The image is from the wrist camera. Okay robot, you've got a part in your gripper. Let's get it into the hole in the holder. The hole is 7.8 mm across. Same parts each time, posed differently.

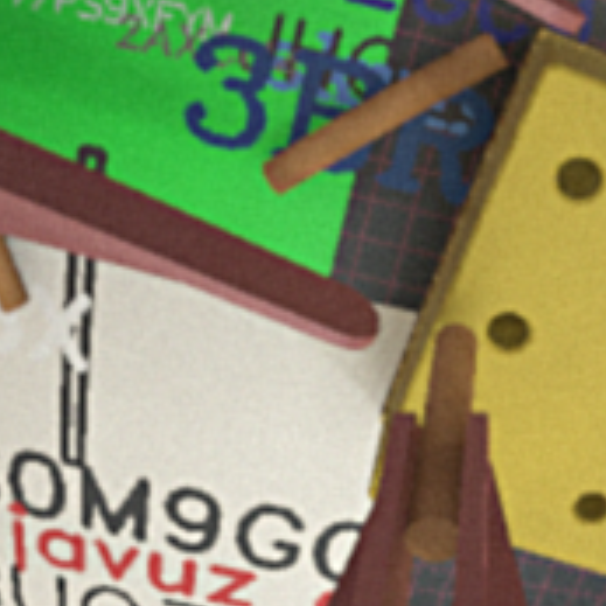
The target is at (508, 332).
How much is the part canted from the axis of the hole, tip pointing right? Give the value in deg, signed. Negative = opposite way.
0
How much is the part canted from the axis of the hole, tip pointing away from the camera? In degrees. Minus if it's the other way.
0
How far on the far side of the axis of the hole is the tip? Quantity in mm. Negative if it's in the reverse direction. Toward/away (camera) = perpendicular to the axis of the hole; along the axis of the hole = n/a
-0.7
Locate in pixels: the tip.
(456, 342)

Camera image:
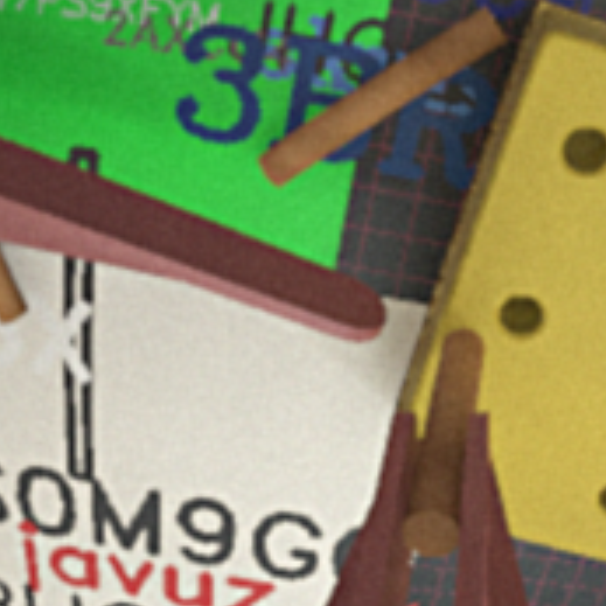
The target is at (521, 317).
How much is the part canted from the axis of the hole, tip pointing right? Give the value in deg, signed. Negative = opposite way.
2
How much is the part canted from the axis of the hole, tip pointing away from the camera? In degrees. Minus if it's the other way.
2
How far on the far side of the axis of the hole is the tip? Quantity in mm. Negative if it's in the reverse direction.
6.3
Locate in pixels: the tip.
(463, 347)

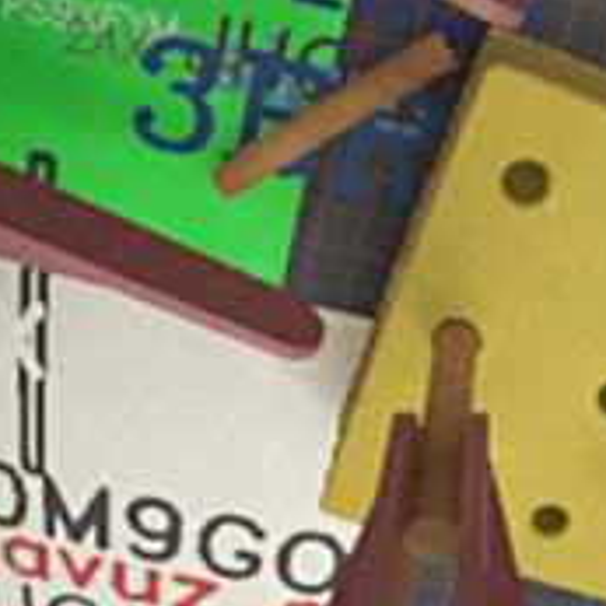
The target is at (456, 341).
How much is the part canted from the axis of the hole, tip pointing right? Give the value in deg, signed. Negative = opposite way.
0
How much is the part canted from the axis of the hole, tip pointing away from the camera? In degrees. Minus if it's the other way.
0
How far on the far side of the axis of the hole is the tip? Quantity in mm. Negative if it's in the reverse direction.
0.0
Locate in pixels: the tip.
(456, 342)

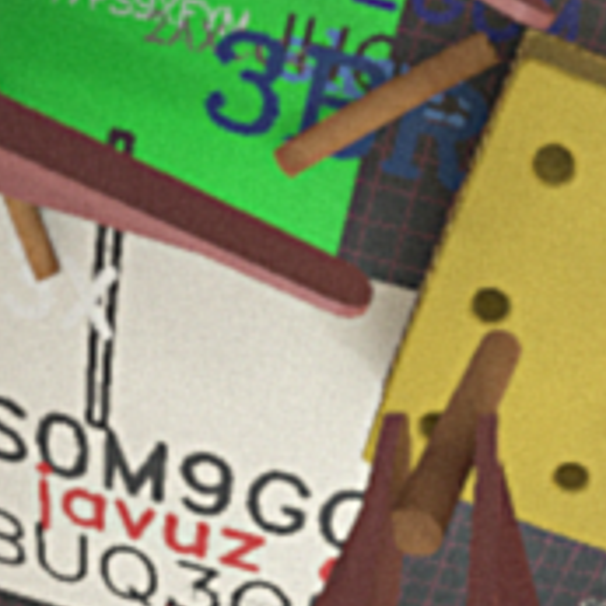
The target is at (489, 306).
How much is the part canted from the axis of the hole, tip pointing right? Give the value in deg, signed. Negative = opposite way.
8
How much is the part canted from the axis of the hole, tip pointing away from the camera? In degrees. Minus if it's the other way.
0
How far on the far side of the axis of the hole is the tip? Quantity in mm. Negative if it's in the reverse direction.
-2.6
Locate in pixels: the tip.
(500, 348)

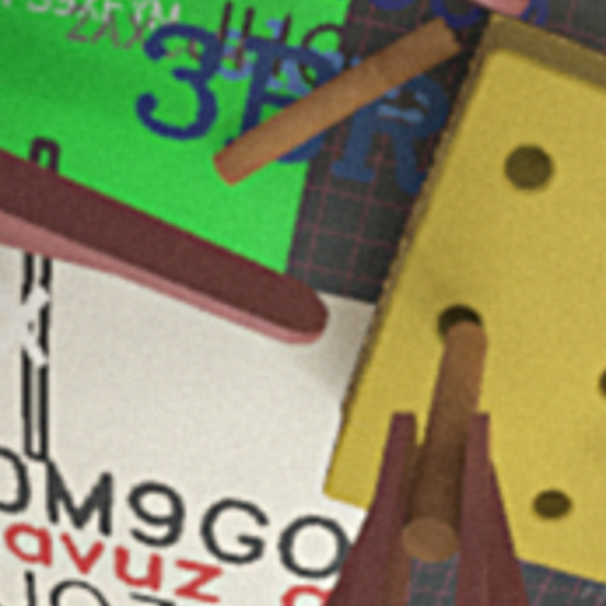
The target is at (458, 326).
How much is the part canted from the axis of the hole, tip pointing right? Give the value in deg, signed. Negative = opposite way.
3
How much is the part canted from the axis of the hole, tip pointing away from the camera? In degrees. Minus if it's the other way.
0
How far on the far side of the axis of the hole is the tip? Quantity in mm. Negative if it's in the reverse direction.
1.6
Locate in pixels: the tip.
(466, 341)

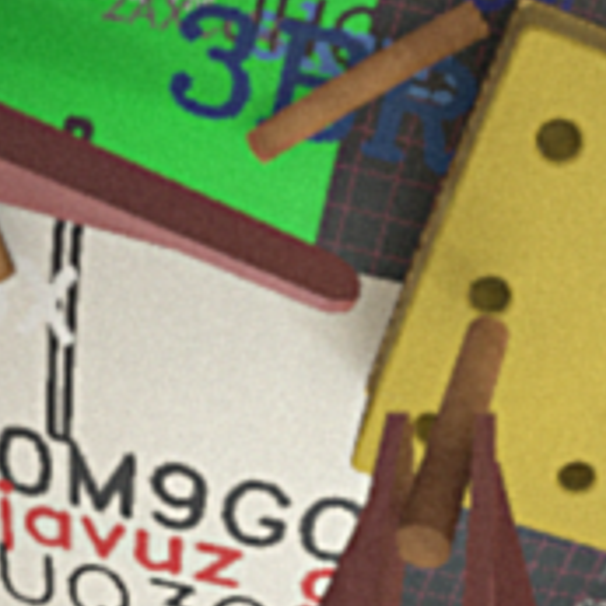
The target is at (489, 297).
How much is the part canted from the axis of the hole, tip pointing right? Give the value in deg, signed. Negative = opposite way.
8
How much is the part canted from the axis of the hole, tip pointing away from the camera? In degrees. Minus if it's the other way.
-4
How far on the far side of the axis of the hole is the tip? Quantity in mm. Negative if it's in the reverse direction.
2.9
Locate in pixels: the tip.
(487, 334)

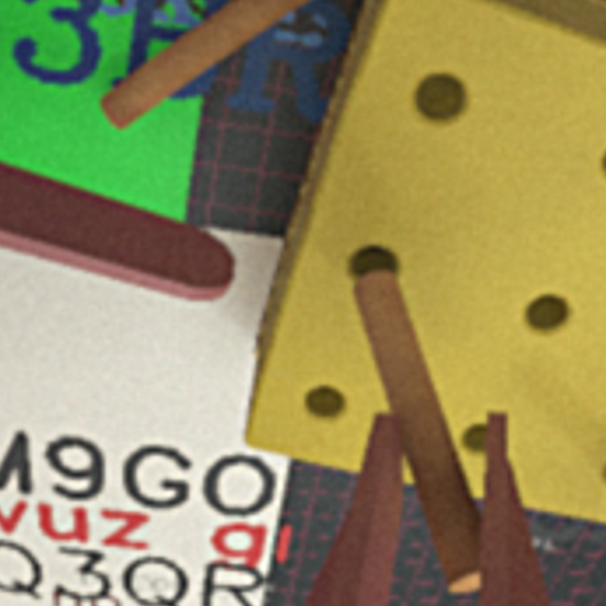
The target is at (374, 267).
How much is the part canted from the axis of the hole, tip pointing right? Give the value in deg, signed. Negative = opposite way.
-16
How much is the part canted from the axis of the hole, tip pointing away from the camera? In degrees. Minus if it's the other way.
-19
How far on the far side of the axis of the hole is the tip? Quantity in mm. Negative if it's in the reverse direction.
1.5
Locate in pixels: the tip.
(374, 285)

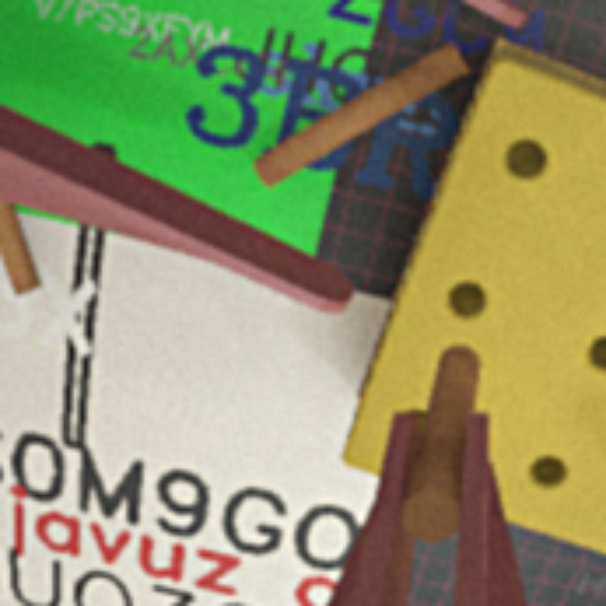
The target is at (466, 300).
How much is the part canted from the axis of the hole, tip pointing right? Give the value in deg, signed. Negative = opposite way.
1
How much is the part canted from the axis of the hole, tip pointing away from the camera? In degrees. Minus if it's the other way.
4
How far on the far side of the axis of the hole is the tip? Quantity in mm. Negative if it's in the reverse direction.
1.8
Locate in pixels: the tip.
(459, 364)
